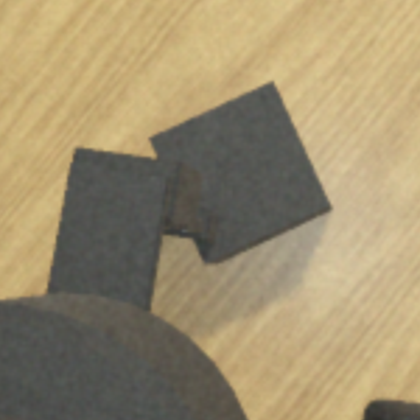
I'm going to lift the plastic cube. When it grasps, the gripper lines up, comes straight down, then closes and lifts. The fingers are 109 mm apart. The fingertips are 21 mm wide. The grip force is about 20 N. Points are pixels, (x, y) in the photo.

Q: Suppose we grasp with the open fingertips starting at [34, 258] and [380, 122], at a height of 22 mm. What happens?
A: It's held firmly, and lifts cleanly.
